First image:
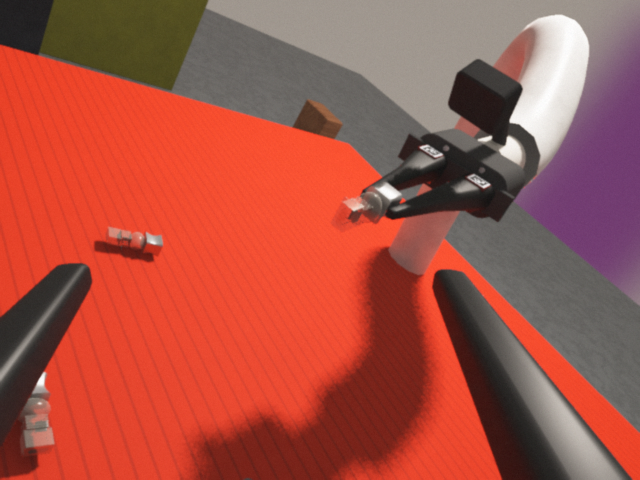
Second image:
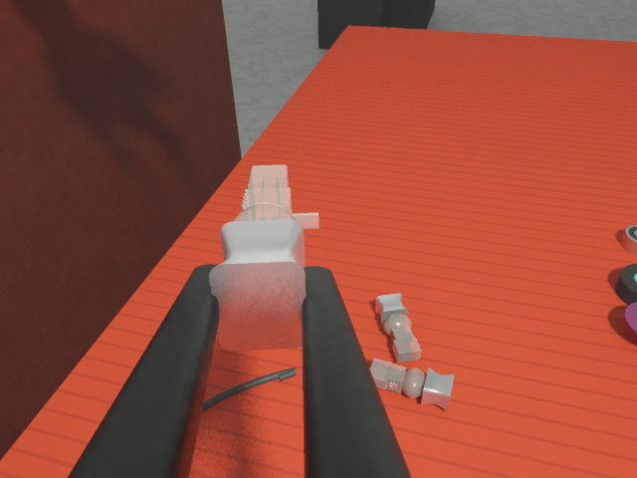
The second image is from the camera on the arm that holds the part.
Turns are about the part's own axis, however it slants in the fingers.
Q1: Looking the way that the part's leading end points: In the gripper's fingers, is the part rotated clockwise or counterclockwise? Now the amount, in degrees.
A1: Counterclockwise, 4°
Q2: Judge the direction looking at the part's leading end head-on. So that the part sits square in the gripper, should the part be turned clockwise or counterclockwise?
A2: Counterclockwise
